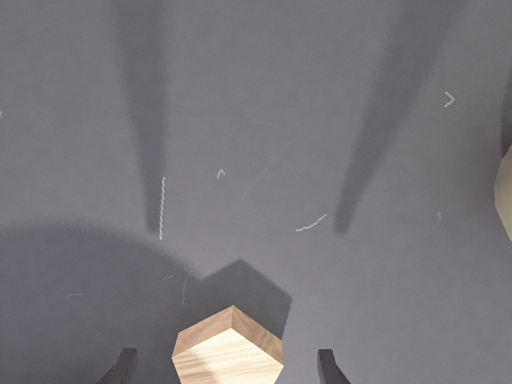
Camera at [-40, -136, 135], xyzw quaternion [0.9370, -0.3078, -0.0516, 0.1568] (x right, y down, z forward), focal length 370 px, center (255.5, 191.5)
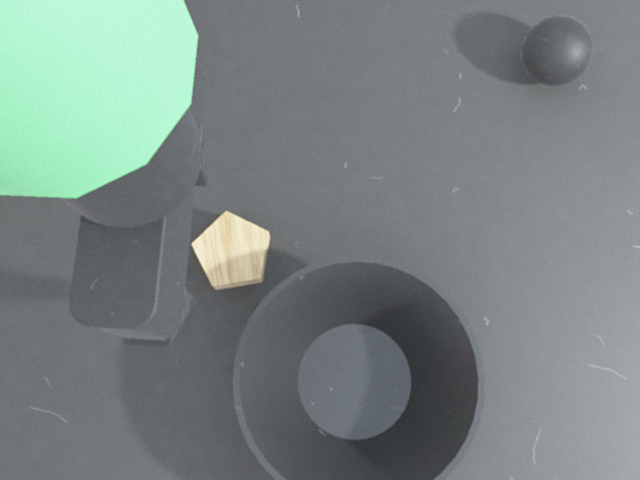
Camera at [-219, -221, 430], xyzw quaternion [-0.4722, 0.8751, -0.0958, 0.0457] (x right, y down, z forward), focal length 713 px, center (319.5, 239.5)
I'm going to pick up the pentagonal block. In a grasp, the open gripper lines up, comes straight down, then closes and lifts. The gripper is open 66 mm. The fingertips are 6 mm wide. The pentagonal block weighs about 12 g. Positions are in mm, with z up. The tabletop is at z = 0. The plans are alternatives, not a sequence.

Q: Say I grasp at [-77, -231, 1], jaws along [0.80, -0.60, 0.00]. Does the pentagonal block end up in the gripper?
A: No

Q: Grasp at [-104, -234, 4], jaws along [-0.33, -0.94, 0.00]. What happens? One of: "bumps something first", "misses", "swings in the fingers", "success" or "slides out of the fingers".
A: slides out of the fingers

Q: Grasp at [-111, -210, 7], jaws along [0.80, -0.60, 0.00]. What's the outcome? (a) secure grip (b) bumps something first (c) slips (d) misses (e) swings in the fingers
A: c

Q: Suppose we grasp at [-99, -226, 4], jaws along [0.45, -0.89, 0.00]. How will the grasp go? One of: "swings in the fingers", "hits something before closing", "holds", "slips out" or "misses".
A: slips out

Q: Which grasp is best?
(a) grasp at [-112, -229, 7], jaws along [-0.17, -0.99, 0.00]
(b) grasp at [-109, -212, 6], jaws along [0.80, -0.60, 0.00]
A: (a)

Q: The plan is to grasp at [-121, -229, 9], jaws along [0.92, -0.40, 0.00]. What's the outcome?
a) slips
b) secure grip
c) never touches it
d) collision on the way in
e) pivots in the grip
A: b
